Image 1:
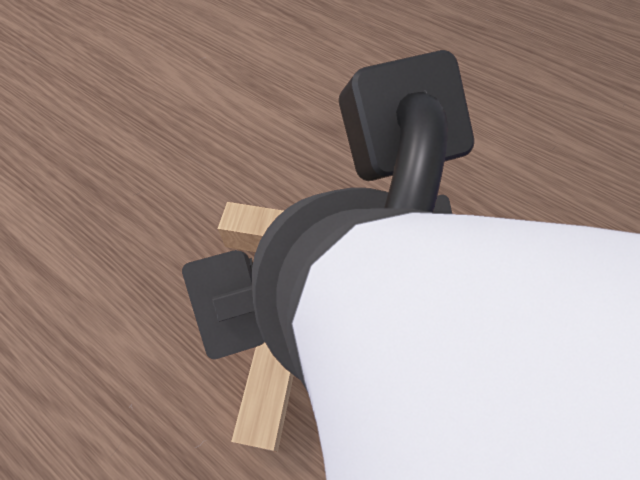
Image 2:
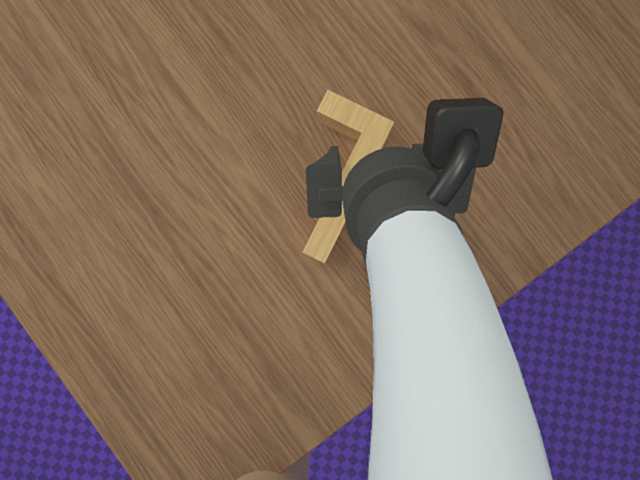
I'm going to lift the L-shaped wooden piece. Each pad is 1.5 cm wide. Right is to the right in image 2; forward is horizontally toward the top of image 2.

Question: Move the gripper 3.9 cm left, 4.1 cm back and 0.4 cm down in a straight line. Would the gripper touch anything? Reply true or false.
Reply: false
